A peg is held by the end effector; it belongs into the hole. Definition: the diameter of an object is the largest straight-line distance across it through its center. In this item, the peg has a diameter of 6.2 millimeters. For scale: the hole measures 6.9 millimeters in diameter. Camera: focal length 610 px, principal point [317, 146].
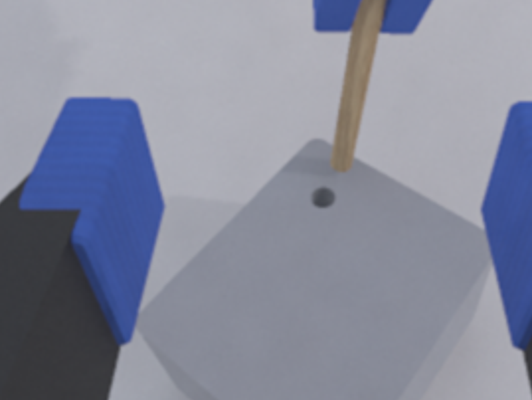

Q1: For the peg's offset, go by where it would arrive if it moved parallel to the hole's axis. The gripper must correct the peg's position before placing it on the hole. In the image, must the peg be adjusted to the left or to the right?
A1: To the left

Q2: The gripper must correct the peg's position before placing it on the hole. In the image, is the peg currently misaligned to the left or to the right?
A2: To the right
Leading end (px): [341, 163]
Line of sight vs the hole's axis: 35°
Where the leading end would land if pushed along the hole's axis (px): [341, 169]

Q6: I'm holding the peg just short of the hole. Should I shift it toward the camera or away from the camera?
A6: I should shift it toward the camera.
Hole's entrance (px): [322, 197]
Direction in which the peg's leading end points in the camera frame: [-0.08, 0.63, 0.77]

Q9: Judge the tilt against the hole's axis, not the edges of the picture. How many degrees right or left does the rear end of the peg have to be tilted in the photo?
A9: 8° left.

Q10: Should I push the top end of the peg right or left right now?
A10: Left
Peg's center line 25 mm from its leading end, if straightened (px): [339, 102]
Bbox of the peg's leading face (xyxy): [330, 154, 352, 172]
